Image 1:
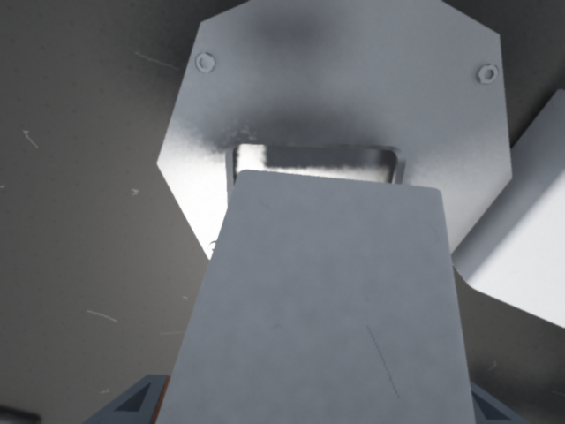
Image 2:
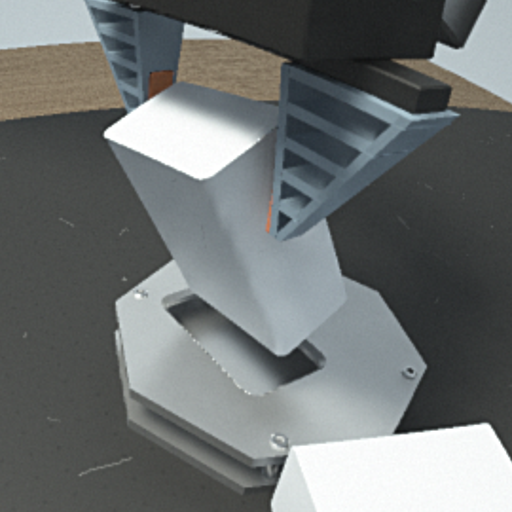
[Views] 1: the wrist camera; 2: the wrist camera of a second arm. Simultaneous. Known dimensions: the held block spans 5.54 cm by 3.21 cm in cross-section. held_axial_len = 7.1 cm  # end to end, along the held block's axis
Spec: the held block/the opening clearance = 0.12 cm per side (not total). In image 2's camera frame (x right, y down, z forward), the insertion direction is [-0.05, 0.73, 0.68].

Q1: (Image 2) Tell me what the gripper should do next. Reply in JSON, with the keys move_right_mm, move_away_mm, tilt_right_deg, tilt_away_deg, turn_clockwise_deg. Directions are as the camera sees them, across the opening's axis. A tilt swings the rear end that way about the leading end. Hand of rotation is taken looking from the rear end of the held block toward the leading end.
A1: {"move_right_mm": -5.2, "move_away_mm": 1.0, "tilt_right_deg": 24, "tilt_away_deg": 14, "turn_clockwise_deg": 1}
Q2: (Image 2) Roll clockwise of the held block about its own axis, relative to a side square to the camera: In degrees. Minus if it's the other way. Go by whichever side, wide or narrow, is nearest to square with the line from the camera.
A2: -25
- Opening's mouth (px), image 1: (312, 195)
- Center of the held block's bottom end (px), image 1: (332, 213)
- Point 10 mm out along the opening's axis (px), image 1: (314, 207)
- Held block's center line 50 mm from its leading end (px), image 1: (314, 394)
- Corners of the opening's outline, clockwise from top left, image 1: (230, 145), (402, 152), (385, 240), (233, 234)
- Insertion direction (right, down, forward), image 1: [0.01, -0.44, 0.90]
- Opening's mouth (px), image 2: (241, 329)
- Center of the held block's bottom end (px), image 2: (264, 291)
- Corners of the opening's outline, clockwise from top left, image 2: (161, 300), (232, 278), (325, 361), (252, 394)
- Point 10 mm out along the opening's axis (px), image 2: (245, 308)
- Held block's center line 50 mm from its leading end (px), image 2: (216, 180)
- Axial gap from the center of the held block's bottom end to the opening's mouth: 19.8 mm
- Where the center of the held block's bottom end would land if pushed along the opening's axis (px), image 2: (254, 334)
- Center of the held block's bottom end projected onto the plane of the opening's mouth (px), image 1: (325, 188)
